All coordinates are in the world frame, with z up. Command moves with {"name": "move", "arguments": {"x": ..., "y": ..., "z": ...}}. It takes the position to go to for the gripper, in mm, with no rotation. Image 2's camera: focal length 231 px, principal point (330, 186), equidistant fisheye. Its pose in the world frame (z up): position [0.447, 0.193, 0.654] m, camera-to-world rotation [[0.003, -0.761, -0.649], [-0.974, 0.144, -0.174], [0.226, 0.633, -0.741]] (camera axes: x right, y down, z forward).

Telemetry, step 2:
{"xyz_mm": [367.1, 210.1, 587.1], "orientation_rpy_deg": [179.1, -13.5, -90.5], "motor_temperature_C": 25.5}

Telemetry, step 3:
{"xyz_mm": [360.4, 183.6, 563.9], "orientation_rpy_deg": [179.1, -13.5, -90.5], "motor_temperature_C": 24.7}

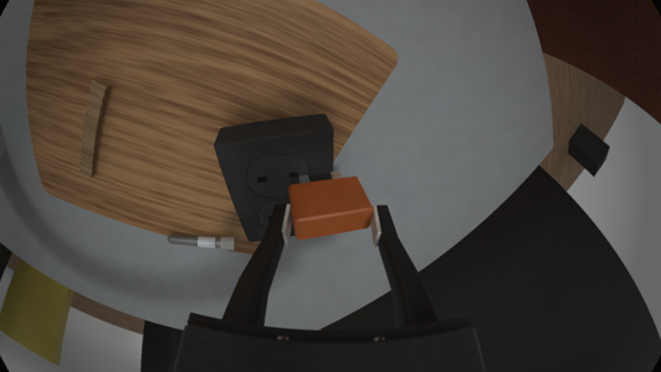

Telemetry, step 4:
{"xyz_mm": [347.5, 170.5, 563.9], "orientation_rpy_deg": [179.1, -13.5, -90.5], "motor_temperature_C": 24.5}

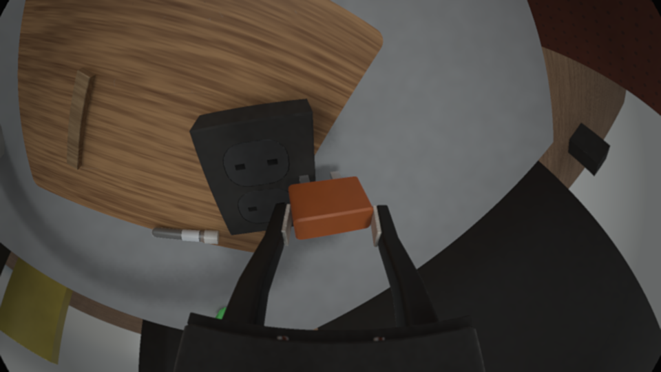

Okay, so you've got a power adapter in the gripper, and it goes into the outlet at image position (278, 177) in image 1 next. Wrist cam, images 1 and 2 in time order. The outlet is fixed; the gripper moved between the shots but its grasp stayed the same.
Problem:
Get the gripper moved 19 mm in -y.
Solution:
{"name": "move", "arguments": {"x": 347.5, "y": 151.5, "z": 563.9}}
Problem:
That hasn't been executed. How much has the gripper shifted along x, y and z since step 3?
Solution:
[-12.9, -13.1, 0.0]
